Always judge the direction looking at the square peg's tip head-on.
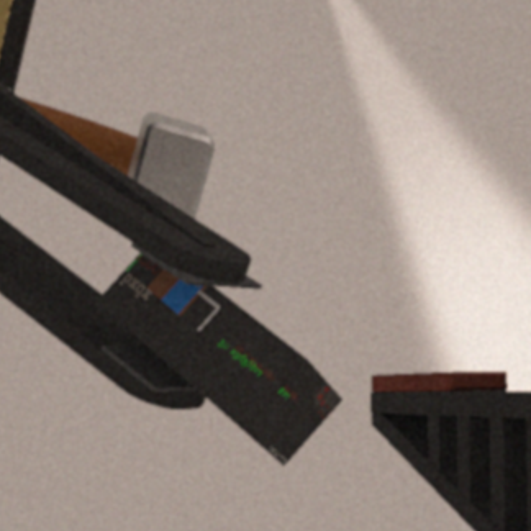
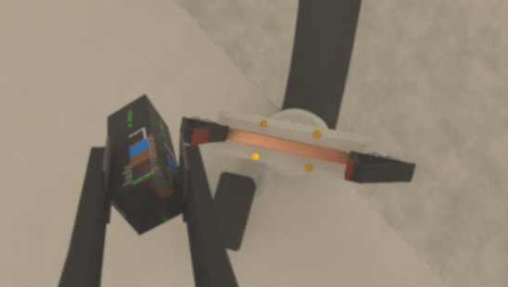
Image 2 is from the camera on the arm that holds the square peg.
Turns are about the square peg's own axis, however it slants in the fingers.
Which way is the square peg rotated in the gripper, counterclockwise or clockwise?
Clockwise
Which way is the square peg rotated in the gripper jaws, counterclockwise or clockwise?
Clockwise
